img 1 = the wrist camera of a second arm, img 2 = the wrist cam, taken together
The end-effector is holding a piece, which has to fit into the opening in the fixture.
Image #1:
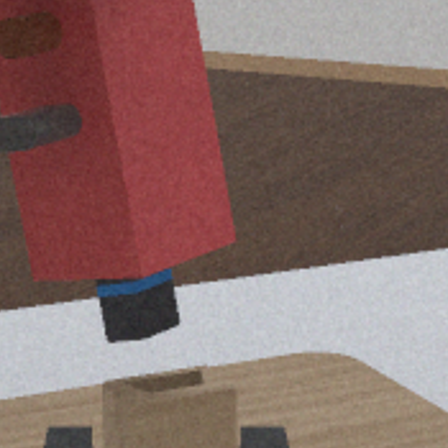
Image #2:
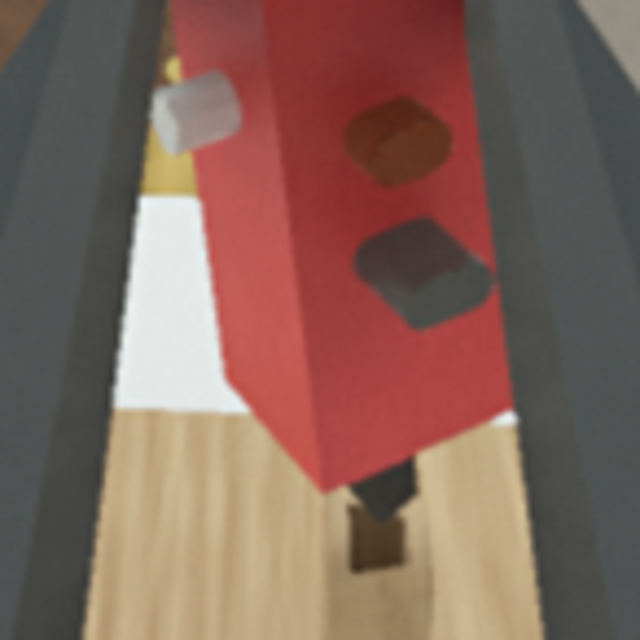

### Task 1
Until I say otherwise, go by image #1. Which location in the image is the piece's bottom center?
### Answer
(148, 332)
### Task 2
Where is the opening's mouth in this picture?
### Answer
(169, 382)
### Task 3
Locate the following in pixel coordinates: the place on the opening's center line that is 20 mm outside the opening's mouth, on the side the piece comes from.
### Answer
(165, 204)
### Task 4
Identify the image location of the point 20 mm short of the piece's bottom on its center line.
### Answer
(114, 151)
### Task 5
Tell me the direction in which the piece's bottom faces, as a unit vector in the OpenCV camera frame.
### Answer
[0.18, 0.97, 0.16]
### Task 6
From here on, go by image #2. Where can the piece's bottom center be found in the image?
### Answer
(375, 485)
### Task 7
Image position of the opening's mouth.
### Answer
(378, 539)
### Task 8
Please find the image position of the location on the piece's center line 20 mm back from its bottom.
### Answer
(348, 255)
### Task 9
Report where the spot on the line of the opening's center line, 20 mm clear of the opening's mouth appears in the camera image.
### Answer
(394, 299)
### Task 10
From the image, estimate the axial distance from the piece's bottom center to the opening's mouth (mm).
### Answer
5.9
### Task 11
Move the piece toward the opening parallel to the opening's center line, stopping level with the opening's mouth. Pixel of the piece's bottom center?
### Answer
(371, 554)
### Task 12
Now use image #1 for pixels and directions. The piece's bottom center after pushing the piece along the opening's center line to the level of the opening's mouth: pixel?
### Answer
(149, 383)
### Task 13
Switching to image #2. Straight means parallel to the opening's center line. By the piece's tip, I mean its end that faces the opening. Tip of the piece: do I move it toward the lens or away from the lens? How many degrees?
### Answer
Toward the lens, 7°
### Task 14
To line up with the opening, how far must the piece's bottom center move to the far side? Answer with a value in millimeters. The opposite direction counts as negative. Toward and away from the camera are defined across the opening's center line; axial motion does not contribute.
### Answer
2.1
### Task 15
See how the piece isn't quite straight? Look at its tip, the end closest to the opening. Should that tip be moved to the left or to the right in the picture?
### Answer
Left
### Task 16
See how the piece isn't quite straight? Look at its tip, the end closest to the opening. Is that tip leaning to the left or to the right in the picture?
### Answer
Right
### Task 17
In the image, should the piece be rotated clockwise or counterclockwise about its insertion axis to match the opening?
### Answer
clockwise
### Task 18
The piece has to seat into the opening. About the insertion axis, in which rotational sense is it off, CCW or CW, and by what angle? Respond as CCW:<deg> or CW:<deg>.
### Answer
CCW:27
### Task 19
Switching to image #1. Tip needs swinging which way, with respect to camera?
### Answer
Away from the camera.
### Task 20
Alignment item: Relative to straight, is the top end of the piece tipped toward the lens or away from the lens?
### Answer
The top end is tipped 6° away from the lens.
